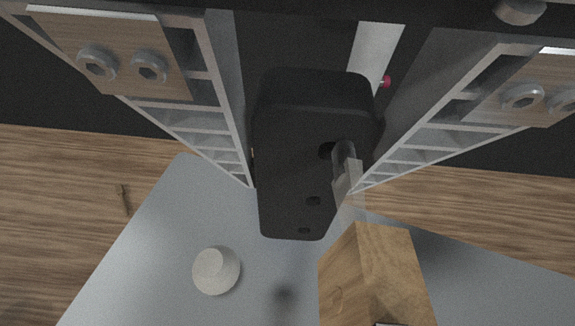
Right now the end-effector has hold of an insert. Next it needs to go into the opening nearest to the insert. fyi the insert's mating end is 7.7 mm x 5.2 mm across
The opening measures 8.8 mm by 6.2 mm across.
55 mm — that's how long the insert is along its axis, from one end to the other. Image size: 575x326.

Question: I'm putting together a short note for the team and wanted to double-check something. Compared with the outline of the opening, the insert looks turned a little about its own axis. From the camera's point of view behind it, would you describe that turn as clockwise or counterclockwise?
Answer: Clockwise

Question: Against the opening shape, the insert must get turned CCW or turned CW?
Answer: CCW

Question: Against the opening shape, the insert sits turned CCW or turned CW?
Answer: CW

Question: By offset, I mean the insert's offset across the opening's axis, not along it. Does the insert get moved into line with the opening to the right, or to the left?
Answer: left

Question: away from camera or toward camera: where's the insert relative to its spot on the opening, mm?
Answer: toward camera, 1.9 mm

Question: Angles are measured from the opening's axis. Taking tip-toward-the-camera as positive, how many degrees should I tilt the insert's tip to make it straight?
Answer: 7 degrees

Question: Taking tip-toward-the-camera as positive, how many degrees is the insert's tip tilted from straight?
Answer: -7 degrees

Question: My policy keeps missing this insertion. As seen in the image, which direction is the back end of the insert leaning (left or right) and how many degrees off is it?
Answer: Right, 2 degrees

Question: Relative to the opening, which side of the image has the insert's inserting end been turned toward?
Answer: Left

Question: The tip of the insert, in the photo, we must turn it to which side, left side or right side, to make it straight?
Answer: right
